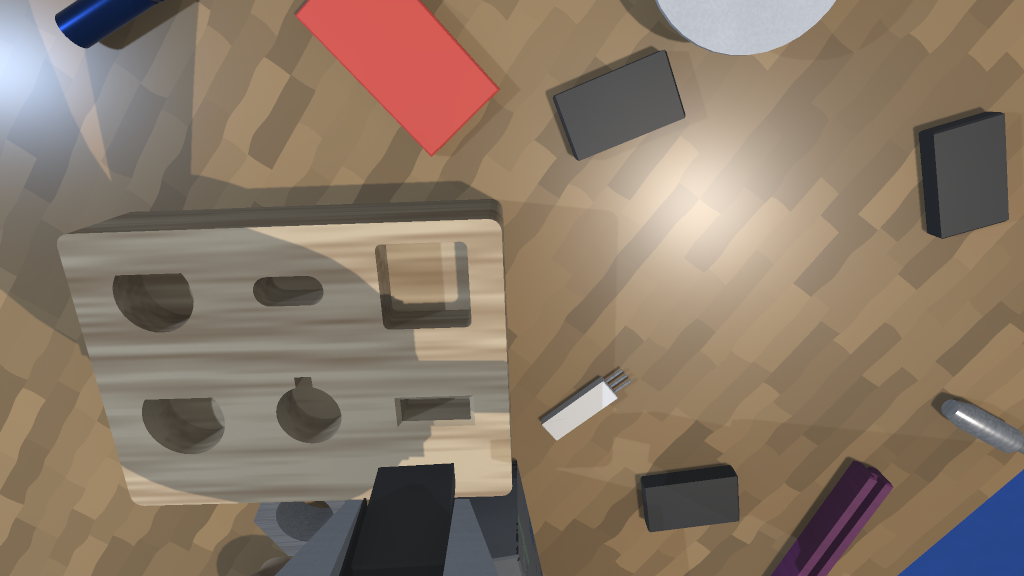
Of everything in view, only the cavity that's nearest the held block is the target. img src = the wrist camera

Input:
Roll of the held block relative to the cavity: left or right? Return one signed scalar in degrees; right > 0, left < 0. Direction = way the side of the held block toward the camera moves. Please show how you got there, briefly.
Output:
Across its tip, its midline runs from [382, 476] to [452, 472]
Matched to the cavity, that would run from [382, 475] to [452, 472]
So it's rolled about 0°
Answer: 0

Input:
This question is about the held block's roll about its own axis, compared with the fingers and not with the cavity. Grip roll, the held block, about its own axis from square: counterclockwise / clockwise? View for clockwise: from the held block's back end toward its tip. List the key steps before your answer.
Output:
Across its tip, its midline runs from [382, 476] to [452, 472]
Square in the fingers, that would run from [382, 474] to [452, 473]
So it's rolled about 2° counterclockwise
Answer: counterclockwise

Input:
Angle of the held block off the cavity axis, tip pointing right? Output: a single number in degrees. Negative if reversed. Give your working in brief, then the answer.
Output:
Tip at [417, 474]
30 mm back along its center line: [402, 562]
If it were straight, that would be at [397, 561]
The difference has a component of 5.2 px right
At about 4.55 px/mm, that's 5.2 / 4.55 = 1.1 mm
Its back end leans asin(1.1 / 30) = 2° that way, so its tip points left
Answer: -2

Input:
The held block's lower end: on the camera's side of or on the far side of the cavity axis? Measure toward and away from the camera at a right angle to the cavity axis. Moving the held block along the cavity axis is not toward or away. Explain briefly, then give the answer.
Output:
Tip at [417, 474], cavity at [435, 411]
Gap along the axis ≈ 21.8 mm
Pushed straight in, it lands at [428, 428]
Its miss has a component of 17.4 px away from the camera
Scale that way ≈ 2.85 px/mm
Offset = 17.4 / 2.85 = 6.1 mm
Answer: far side

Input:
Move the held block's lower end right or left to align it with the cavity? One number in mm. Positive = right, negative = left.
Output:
0.9

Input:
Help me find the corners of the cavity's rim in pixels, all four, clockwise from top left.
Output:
[399, 401], [469, 399], [470, 421], [401, 423]

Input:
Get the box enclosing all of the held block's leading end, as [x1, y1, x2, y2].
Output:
[381, 463, 453, 484]

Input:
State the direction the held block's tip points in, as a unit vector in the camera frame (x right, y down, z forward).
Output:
[-0.03, -0.32, 0.95]

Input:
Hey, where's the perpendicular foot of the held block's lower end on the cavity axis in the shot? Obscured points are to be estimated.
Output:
[425, 456]
